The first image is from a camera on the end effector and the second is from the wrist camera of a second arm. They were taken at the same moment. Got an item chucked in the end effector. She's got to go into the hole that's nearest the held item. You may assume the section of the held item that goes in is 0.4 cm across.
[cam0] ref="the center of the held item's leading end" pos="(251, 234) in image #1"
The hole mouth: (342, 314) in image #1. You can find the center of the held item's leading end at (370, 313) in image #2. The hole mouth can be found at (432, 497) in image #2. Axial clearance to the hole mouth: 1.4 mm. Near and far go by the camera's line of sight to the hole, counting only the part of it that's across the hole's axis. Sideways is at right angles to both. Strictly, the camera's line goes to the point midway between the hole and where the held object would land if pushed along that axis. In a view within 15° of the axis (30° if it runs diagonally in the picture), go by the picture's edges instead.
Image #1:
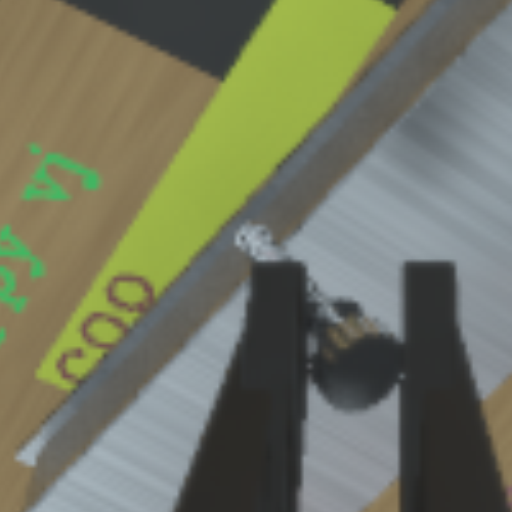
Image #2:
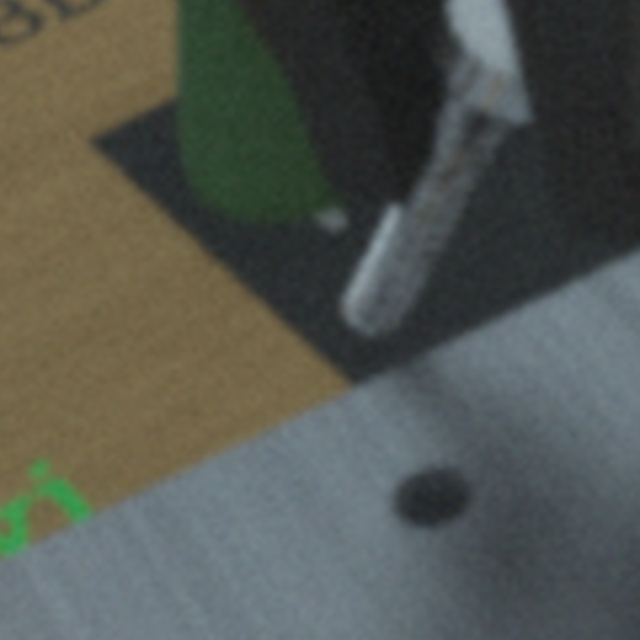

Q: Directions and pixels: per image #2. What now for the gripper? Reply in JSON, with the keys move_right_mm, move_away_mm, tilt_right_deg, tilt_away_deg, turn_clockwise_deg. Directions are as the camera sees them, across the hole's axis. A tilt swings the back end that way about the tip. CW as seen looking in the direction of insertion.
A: {"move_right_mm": 0.8, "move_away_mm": -17.3, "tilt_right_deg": -27, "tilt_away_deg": 13, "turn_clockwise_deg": 0}
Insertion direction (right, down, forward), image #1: [0.00, -0.45, 0.89]
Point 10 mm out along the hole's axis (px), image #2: (405, 394)
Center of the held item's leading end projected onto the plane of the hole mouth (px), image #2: (373, 327)
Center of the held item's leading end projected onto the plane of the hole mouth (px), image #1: (252, 227)
